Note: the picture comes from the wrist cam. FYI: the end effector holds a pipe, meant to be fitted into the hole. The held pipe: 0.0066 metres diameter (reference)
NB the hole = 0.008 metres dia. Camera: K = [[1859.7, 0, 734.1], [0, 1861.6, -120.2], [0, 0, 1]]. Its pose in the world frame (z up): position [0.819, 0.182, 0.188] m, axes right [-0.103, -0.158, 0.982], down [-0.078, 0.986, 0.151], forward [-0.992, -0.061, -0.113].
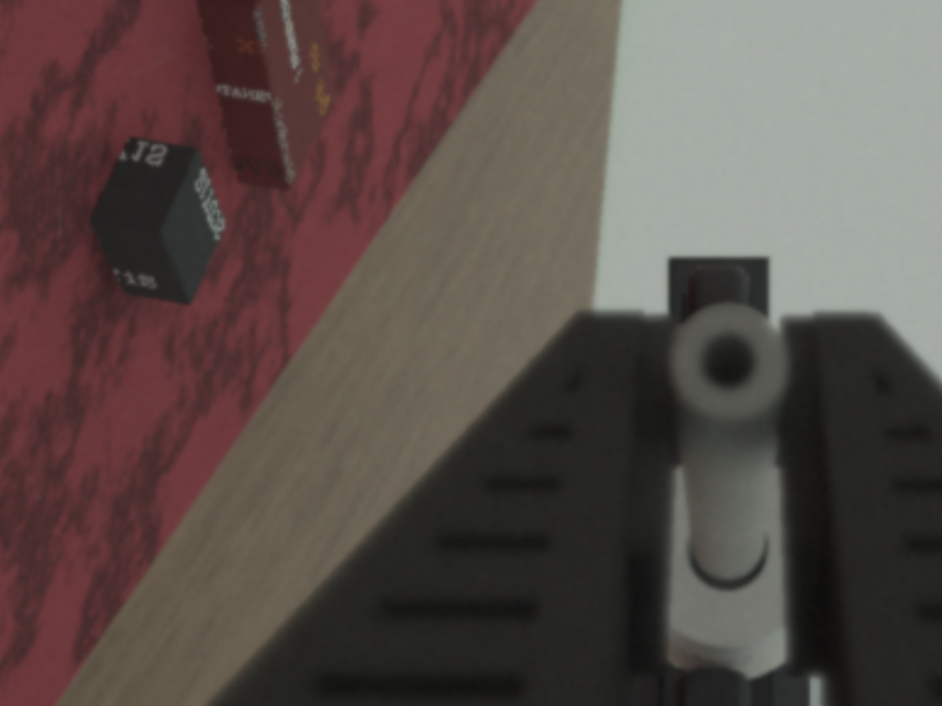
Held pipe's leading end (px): [727, 540]
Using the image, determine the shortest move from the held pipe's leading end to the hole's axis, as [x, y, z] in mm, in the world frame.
[-0.3, -0.7, -0.2]
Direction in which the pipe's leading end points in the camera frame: [0.00, 0.46, 0.89]
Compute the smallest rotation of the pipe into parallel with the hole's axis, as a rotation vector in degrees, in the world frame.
[0, 0, 0]
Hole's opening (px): [727, 547]
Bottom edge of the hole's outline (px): [727, 591]
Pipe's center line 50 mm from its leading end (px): [727, 435]
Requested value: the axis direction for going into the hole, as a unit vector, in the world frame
[-0.92, 0.40, -0.04]
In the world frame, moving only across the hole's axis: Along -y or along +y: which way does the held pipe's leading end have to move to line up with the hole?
-y
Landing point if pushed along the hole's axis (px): [727, 555]
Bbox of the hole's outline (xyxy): [686, 504, 768, 590]
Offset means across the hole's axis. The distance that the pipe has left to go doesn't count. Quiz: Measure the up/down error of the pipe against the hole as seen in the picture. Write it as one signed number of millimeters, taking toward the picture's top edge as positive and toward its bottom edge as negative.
-0.8 mm
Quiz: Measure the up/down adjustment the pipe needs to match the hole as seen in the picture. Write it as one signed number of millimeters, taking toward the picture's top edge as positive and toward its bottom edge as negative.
+0.8 mm
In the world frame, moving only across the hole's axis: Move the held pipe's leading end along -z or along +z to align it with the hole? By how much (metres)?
-z, 0.0002 m
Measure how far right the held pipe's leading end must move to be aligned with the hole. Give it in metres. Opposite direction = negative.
0.0000
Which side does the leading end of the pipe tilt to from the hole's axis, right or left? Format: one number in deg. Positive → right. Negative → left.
0
